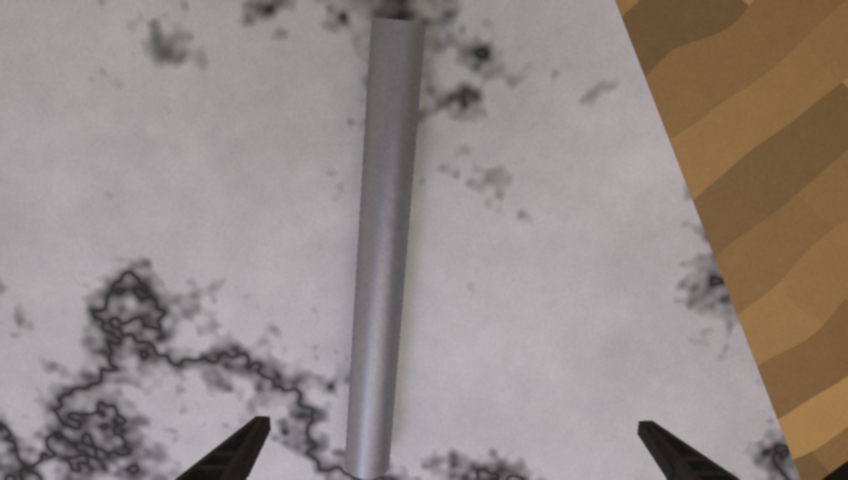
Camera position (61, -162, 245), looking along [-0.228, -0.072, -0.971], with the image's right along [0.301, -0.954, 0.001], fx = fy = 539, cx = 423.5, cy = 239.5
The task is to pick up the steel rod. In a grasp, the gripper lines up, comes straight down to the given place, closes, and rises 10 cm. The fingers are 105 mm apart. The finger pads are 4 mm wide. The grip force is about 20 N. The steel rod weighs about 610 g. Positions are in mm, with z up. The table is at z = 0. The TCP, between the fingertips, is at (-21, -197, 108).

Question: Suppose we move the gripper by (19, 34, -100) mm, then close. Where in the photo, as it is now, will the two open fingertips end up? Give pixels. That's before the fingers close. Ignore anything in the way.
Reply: (268, 243) and (500, 246)

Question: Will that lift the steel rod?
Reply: Yes.
